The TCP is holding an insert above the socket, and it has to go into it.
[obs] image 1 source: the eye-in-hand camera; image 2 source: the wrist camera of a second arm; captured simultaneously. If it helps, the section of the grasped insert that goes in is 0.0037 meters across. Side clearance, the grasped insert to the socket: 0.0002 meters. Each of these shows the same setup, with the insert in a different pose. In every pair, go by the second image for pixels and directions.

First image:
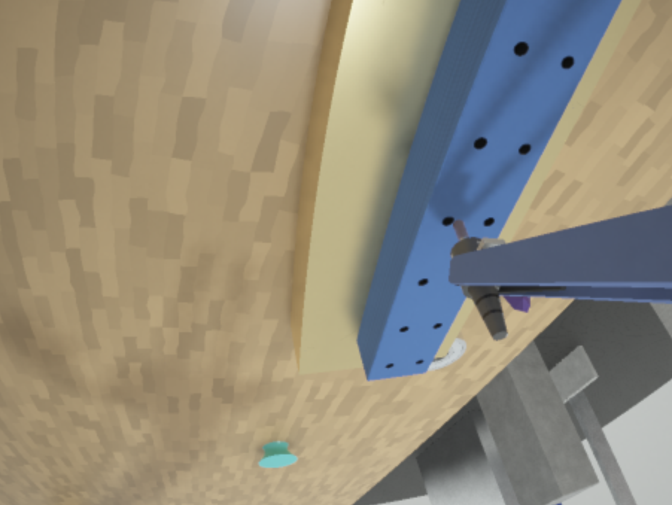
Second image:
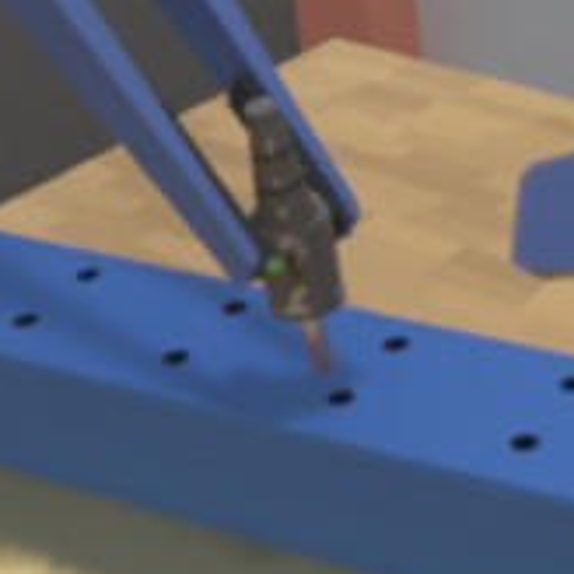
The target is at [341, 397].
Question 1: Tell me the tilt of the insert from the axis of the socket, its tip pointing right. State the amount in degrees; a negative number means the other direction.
3

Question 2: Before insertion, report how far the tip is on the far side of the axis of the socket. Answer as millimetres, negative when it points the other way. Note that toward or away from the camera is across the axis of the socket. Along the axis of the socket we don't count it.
2.6

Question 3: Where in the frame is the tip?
[324, 367]

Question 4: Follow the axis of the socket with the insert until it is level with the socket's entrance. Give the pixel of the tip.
[328, 390]

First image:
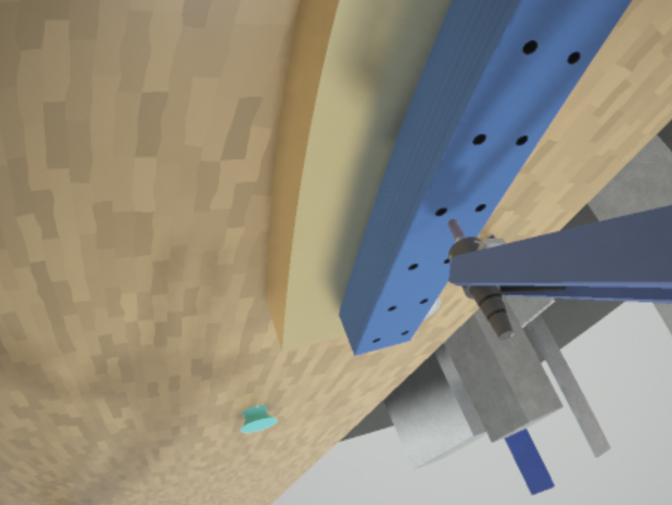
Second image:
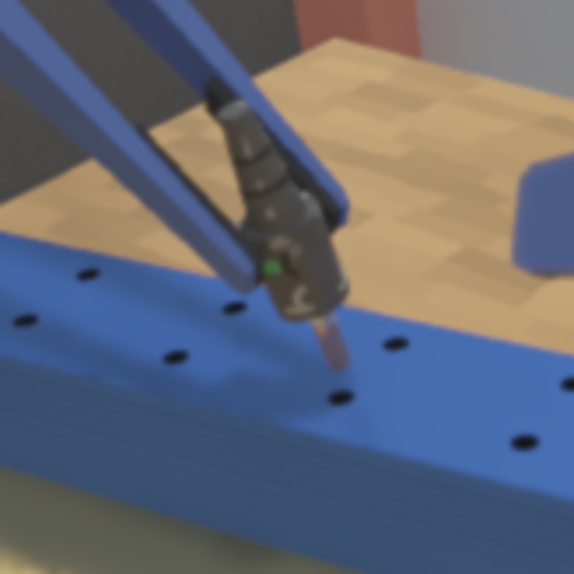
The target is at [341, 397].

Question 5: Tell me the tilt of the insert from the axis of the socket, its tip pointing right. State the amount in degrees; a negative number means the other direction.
11

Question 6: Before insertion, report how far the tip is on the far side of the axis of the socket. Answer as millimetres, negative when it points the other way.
1.4

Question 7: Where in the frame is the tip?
[341, 364]

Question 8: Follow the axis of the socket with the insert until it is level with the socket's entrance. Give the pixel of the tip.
[345, 391]

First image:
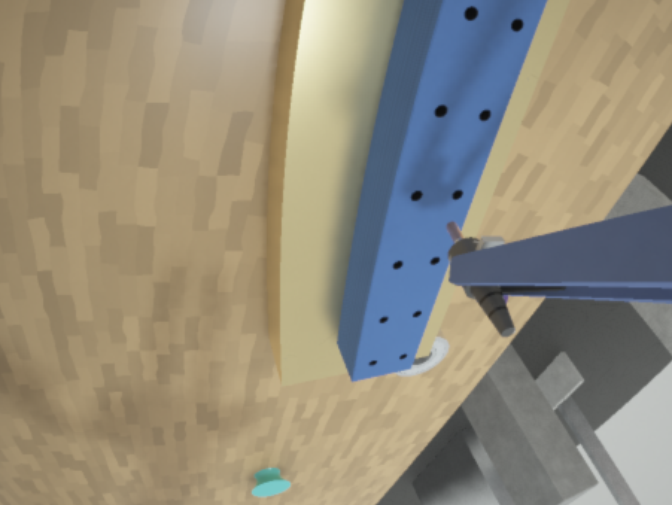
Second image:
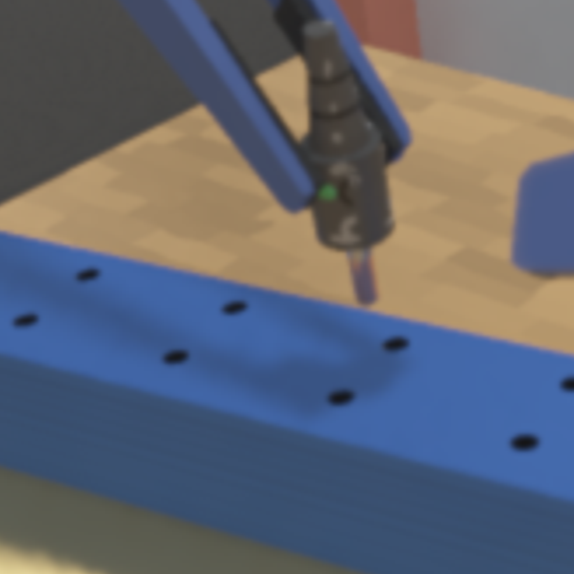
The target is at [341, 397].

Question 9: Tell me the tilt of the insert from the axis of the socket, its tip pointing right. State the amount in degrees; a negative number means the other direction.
1

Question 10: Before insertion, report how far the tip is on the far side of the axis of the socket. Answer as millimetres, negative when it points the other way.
4.1

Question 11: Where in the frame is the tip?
[368, 299]

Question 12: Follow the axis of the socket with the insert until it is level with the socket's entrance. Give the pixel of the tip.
[379, 376]

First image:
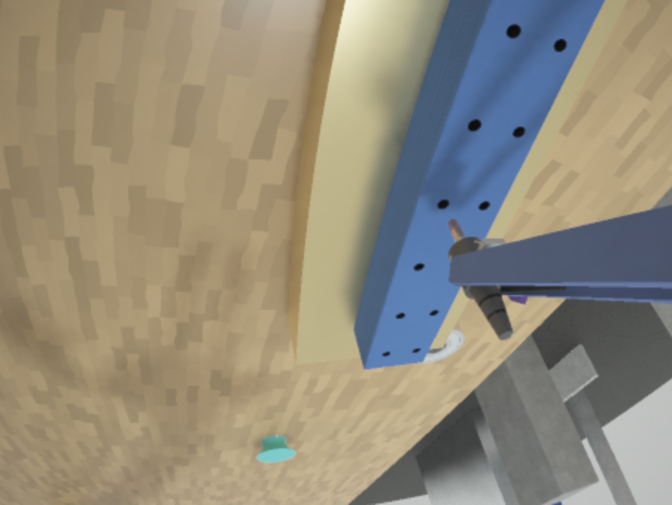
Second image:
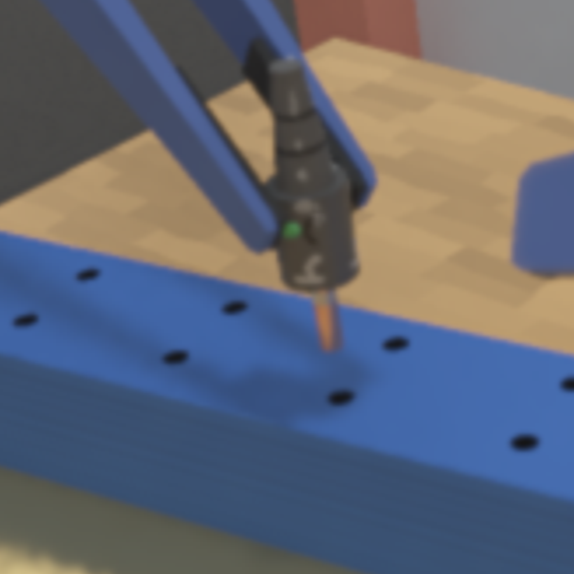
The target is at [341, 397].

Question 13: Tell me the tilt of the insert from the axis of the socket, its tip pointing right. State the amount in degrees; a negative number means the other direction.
0

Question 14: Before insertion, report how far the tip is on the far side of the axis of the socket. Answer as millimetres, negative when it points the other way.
0.0

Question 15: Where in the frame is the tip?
[332, 346]

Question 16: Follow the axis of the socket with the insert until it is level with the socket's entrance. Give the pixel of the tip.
[341, 397]

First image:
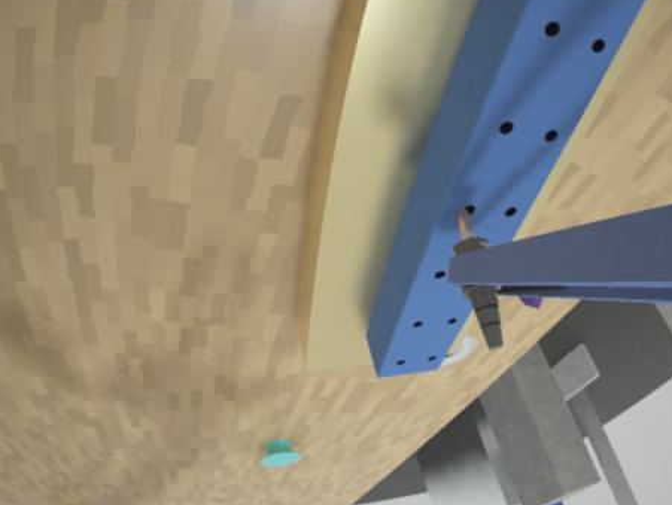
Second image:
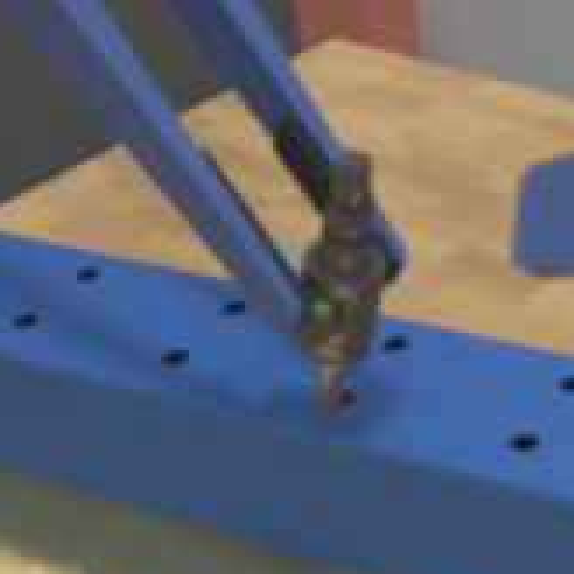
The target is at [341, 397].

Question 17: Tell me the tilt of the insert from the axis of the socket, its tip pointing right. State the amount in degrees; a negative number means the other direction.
-12

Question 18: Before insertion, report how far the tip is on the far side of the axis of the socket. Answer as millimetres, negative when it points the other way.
-2.4

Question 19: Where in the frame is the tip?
[327, 404]

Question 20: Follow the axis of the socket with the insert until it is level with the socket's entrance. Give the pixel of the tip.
[328, 408]
